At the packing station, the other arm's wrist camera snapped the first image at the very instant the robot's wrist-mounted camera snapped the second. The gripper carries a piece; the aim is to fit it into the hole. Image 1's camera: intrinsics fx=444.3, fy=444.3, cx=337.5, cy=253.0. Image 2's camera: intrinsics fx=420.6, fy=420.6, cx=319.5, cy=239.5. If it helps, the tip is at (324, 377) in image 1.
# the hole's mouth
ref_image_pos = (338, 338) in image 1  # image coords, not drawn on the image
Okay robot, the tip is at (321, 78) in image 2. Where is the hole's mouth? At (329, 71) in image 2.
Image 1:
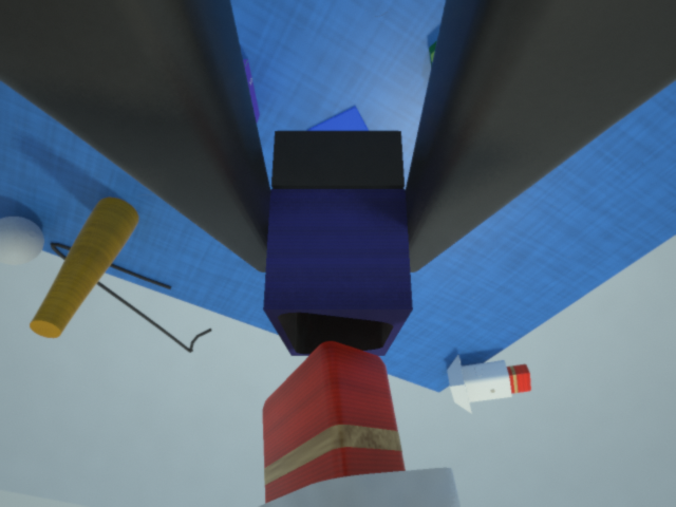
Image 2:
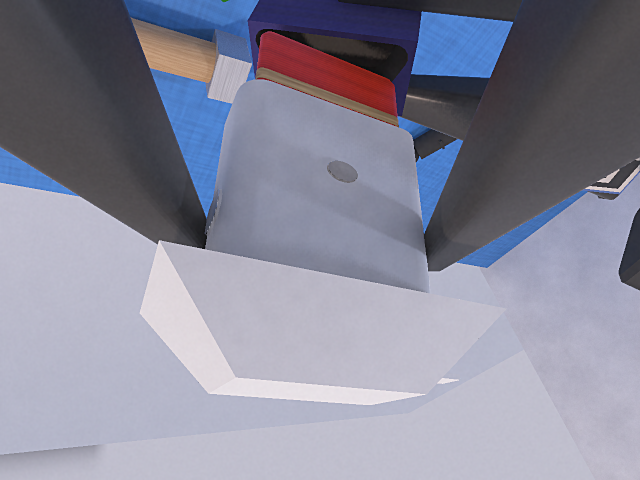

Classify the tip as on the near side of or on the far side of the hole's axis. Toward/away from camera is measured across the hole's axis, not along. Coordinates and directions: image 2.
Near side

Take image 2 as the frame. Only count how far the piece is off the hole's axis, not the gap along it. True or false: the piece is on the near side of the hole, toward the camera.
True

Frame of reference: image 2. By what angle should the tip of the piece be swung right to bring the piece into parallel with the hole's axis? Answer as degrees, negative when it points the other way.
12.1

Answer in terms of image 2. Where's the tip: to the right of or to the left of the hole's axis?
Left

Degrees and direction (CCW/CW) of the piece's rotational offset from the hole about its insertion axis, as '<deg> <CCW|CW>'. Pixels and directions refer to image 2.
24.7 CW

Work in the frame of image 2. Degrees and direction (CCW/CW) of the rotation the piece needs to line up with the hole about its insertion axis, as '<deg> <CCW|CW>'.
24.7 CCW

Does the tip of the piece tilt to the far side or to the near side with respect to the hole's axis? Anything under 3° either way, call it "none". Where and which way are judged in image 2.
Near side

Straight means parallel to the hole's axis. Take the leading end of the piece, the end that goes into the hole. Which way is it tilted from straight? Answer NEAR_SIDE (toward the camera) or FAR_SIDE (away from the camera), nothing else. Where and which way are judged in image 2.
NEAR_SIDE
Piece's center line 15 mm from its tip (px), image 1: (334, 466)
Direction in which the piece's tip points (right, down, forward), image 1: [-0.13, -0.84, 0.54]
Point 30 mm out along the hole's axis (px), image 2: (304, 149)
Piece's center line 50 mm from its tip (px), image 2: (317, 263)
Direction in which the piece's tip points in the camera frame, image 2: [0.01, -0.89, 0.46]
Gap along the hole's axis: 7.0 mm
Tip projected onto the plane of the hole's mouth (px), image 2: (326, 62)
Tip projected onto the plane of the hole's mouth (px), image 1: (325, 338)

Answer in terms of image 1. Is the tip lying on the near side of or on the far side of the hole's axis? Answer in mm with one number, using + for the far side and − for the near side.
0.9

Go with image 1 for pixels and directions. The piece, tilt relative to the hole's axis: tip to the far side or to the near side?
Far side

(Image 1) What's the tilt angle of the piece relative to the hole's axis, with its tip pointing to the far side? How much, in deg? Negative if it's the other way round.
10.8
